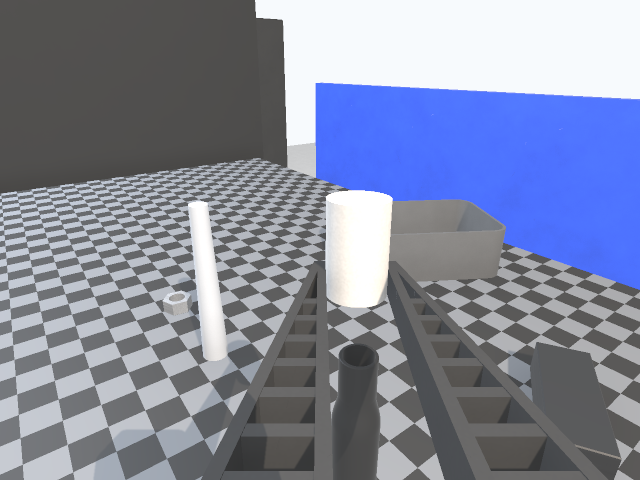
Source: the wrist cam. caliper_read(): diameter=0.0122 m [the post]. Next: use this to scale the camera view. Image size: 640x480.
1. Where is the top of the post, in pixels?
(358, 355)
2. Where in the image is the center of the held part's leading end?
(355, 293)
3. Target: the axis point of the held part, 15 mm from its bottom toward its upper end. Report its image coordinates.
(357, 242)
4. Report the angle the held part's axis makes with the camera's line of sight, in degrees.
63
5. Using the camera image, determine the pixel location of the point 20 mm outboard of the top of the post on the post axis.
(361, 298)
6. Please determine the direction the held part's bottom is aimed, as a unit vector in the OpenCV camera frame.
[0.00, 0.94, 0.34]
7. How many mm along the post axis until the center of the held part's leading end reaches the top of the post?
23 mm
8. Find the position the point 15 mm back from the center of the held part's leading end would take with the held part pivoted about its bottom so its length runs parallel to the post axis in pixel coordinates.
(357, 243)
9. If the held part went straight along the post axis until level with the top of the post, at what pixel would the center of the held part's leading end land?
(353, 360)
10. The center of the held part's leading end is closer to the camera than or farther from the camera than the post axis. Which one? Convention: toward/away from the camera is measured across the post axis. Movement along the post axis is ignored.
Closer
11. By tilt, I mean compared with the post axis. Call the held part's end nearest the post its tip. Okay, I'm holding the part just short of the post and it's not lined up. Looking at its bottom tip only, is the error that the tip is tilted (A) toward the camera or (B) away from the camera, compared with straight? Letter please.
A
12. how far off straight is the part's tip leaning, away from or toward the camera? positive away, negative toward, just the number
-3°
